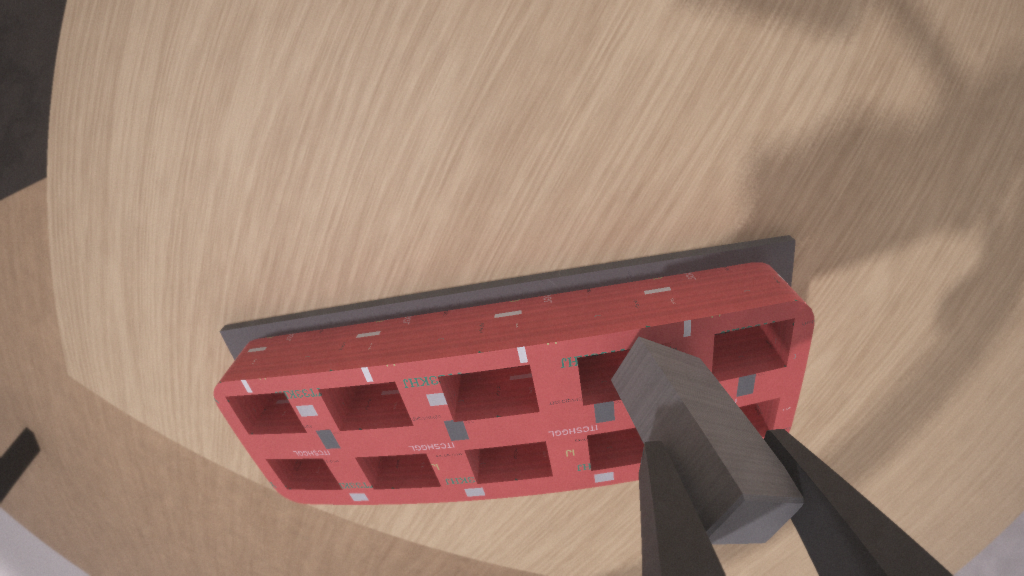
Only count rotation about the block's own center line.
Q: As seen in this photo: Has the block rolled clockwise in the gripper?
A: Yes
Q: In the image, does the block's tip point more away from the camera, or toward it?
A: Away
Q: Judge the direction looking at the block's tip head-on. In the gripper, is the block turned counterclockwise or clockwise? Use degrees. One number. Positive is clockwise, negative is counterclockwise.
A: -25
